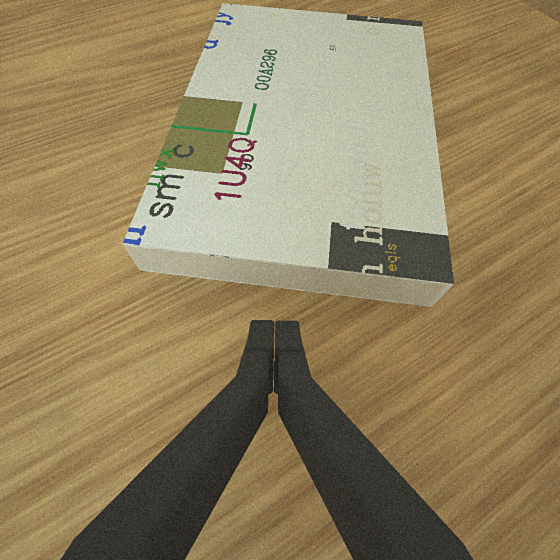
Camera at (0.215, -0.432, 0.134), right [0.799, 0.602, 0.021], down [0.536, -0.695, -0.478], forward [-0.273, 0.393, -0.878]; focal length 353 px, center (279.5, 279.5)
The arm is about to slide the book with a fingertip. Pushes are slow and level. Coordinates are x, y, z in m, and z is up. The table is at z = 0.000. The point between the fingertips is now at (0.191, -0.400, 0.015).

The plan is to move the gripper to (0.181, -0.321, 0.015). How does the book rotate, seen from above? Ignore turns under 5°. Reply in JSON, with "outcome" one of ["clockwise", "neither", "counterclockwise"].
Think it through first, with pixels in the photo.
The push goes from (274, 341) to (362, 192).
In the photo, it goes mostly up.
The center of mass is at (305, 123). Projected to the push's height, it's at (306, 115).
The push's line passes right of the center of mass.
Pushing up, right of the center of mass, turns it counterclockwise.
Answer: {"outcome": "counterclockwise"}
